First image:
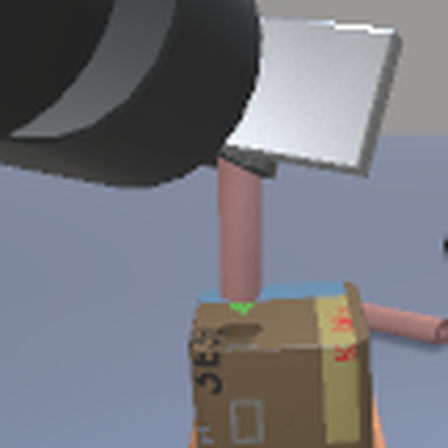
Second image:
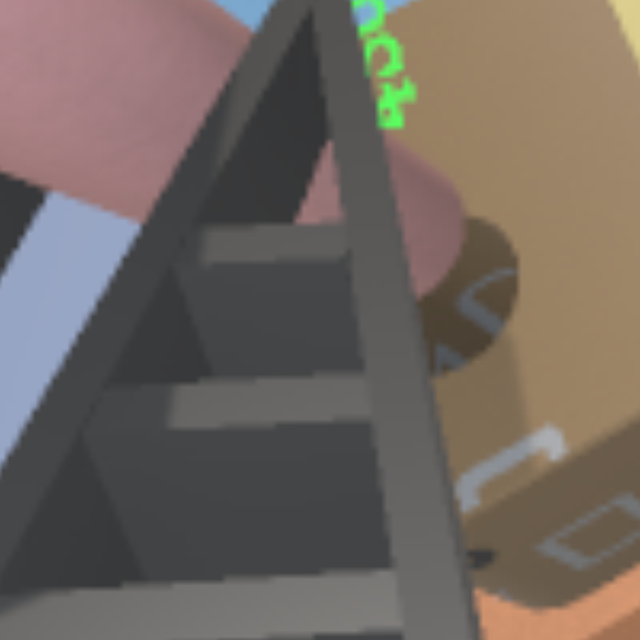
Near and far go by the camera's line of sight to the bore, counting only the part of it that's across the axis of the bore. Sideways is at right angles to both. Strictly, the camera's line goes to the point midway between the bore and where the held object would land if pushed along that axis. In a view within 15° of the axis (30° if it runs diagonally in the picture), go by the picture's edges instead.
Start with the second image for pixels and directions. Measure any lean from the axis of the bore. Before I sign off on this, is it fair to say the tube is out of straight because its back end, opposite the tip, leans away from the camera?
No

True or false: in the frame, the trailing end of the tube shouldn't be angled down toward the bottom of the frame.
True

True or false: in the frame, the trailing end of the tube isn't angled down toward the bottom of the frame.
False

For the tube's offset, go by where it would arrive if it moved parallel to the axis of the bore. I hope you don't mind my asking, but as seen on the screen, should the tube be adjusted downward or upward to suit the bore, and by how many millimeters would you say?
Downward, 1 mm

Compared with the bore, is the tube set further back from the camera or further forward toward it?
Further back

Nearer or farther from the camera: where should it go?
nearer
